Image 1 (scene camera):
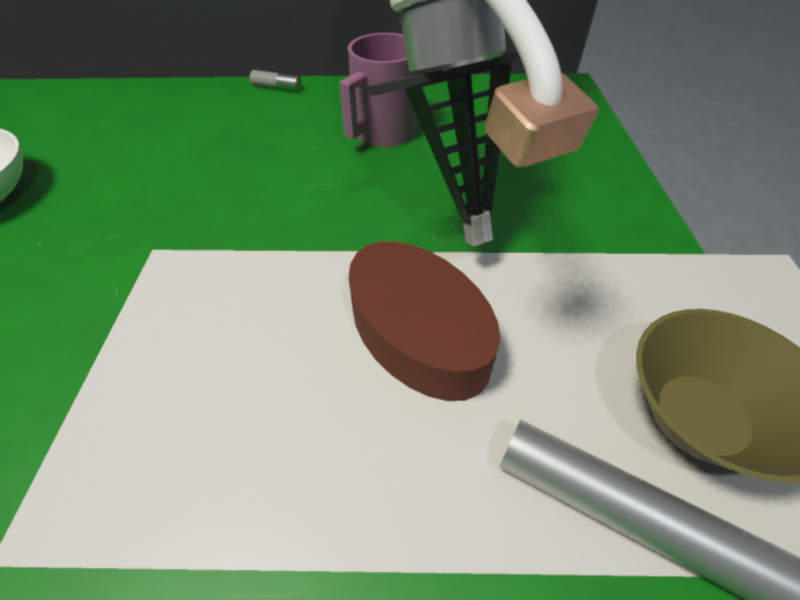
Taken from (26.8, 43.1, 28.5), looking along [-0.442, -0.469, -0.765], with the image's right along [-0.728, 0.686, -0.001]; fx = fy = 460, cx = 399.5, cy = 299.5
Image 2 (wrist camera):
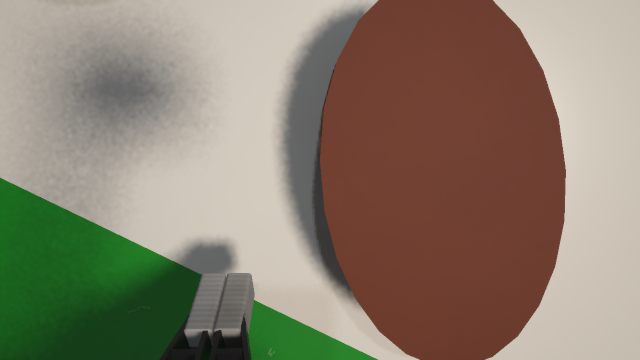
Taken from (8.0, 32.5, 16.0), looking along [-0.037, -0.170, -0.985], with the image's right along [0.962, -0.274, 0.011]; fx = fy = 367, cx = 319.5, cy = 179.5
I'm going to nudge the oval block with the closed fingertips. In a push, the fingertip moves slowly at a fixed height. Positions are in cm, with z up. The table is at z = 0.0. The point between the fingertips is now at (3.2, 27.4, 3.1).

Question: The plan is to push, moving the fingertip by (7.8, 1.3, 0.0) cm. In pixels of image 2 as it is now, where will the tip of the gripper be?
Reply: (422, 195)

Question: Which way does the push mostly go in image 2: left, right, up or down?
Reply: right

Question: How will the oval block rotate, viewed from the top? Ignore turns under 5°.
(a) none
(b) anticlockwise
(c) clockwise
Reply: a

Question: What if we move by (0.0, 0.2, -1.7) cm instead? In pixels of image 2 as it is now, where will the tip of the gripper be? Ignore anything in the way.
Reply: (236, 261)

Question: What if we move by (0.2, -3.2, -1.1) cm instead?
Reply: (263, 339)
